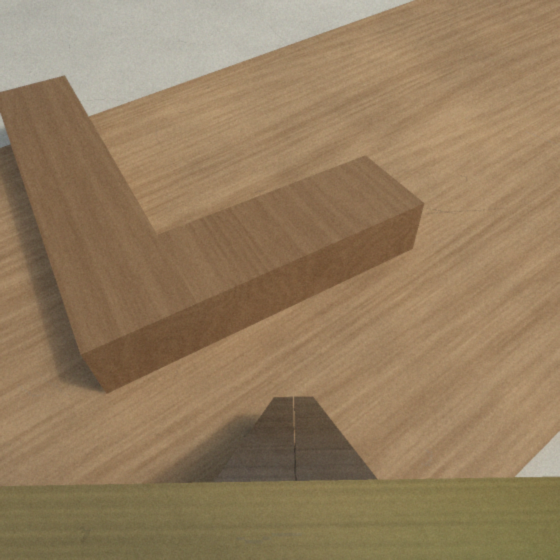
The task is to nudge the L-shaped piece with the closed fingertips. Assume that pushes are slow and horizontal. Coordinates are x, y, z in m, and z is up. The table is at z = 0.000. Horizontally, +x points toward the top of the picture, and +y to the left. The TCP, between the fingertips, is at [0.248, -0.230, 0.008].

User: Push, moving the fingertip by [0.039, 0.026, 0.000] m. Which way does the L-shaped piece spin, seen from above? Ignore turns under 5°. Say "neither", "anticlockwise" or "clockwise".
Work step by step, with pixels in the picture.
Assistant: The push goes from [294, 422] to [198, 288].
In the picture, it goes mostly up.
The center of mass is at [146, 209].
The push's line passes through the center of mass.
Pushing up, through the center of mass, slides it with almost no turn.
Answer: neither

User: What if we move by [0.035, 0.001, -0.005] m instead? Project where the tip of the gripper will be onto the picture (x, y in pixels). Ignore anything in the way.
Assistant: [287, 310]

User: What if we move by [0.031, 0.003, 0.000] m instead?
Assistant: [281, 309]
